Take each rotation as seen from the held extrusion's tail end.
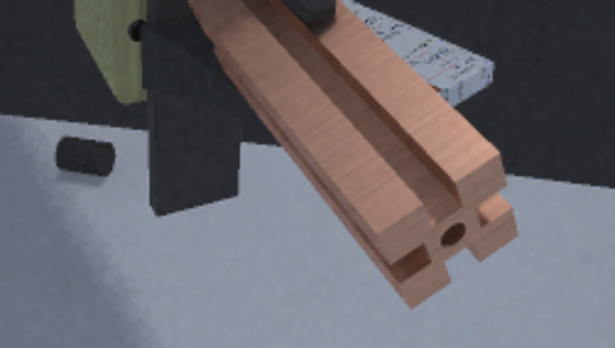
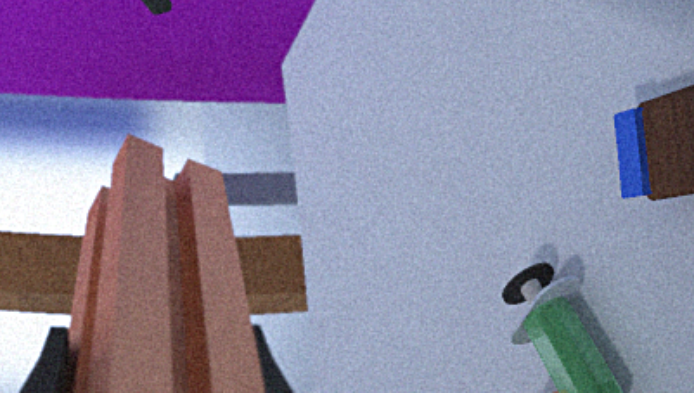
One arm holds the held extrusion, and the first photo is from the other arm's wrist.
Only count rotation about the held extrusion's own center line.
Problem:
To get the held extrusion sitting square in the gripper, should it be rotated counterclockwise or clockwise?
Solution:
Counterclockwise
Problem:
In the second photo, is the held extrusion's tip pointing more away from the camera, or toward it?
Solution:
Away
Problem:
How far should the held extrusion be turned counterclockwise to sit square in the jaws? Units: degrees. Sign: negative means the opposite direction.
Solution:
26
